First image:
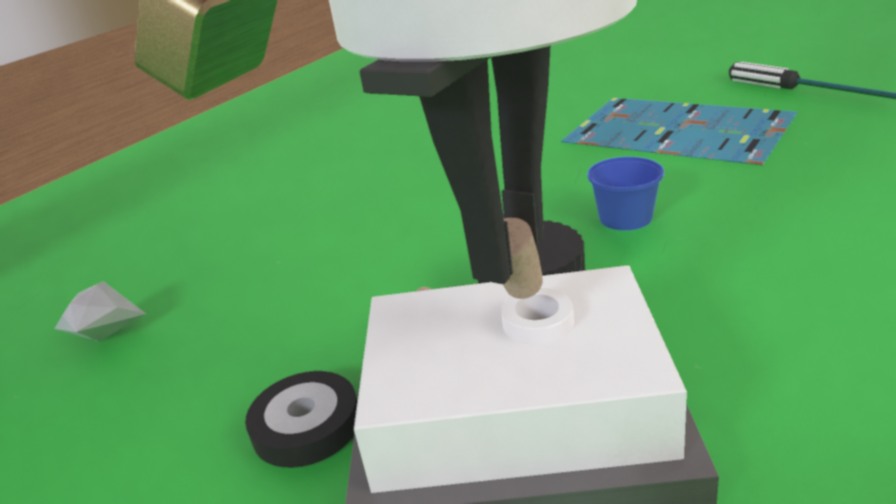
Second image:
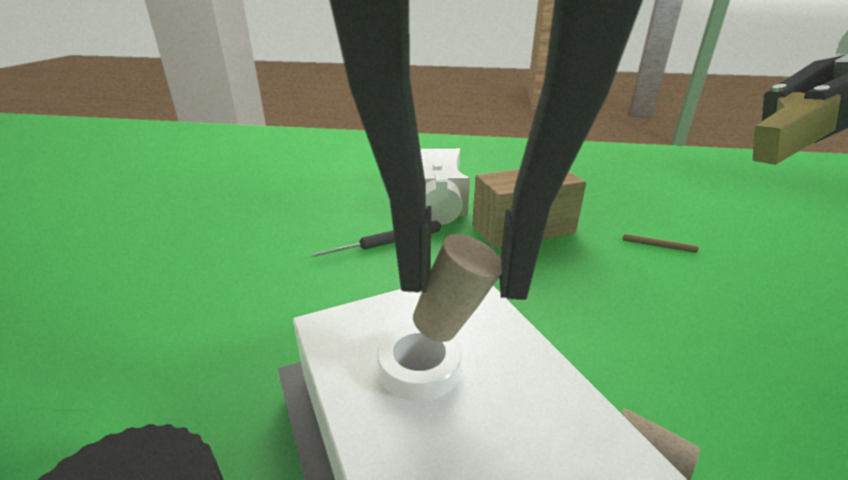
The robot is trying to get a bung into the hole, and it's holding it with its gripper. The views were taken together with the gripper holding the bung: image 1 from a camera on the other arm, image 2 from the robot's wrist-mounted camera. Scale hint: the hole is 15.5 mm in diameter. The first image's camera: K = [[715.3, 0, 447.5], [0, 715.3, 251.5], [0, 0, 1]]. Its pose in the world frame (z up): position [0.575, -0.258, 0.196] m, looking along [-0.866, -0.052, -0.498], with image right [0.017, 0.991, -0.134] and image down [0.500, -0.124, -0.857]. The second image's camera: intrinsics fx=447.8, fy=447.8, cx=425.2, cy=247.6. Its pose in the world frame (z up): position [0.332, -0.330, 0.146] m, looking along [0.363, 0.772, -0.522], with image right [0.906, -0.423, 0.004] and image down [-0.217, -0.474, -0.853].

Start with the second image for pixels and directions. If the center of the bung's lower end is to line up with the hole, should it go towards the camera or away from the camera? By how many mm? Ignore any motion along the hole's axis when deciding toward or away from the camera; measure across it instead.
away, 2.2 mm
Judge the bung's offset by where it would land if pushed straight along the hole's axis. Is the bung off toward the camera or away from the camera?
toward the camera
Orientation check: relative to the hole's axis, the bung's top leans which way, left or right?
right
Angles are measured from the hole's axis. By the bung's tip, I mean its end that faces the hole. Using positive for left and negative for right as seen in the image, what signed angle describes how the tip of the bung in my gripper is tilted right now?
22°
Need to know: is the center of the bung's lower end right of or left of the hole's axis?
right
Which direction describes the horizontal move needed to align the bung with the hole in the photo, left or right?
Left
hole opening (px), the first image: (536, 307)
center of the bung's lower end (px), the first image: (523, 282)
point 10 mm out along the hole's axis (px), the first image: (534, 282)
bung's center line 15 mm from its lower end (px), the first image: (513, 256)
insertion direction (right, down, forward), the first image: [0.13, 0.86, 0.50]
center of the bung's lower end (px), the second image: (434, 323)
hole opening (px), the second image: (419, 351)
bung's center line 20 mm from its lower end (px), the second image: (466, 268)
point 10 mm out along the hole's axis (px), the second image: (419, 324)
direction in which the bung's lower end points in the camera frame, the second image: [-0.38, 0.77, 0.51]
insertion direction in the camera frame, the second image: [0.00, 0.85, 0.52]
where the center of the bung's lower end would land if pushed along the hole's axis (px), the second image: (433, 356)
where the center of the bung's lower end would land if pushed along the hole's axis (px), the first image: (526, 312)
